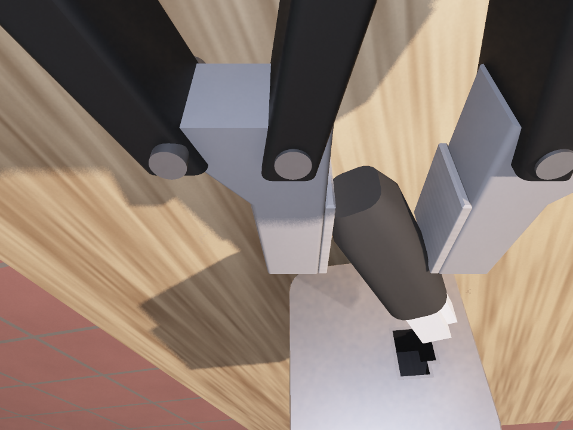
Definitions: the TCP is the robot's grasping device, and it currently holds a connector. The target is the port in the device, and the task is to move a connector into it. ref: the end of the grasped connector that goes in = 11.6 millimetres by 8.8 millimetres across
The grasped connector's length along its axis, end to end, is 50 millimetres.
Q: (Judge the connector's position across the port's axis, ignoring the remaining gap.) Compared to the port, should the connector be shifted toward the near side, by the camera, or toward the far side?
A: Toward the near side, 5 mm.
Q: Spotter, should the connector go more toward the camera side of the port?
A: Yes
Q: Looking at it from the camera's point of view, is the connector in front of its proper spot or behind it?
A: behind
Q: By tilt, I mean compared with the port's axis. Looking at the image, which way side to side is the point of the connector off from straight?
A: Right
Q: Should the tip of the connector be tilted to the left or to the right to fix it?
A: The tip should be tilted to the left.
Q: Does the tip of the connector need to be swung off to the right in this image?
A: No.
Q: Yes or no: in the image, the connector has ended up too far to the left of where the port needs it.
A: No
